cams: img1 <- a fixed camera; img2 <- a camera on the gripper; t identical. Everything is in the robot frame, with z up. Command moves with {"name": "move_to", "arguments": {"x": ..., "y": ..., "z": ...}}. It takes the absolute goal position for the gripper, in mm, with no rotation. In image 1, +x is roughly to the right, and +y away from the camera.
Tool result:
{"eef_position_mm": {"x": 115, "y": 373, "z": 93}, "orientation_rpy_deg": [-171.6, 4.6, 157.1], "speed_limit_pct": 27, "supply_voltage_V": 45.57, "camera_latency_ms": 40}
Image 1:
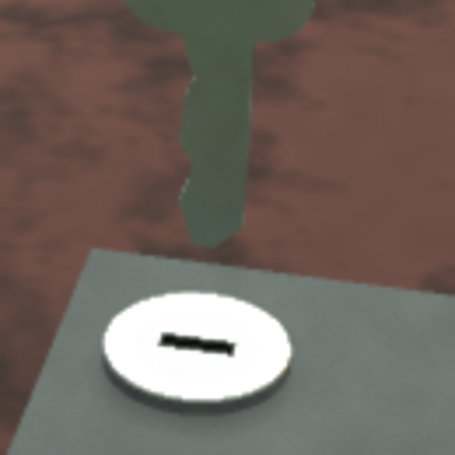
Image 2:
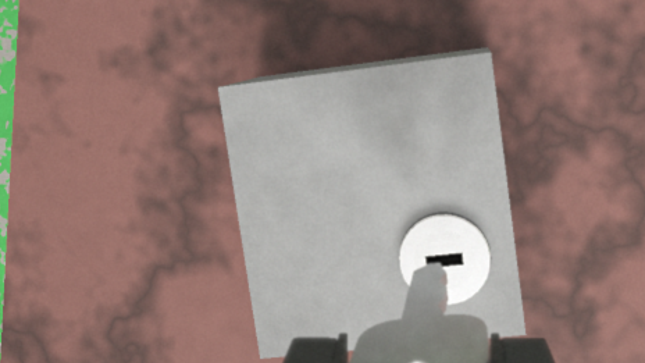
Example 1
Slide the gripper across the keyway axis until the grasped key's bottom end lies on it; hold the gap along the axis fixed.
{"name": "move_to", "arguments": {"x": 115, "y": 378, "z": 93}}
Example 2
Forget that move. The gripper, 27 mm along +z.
{"name": "move_to", "arguments": {"x": 115, "y": 373, "z": 120}}
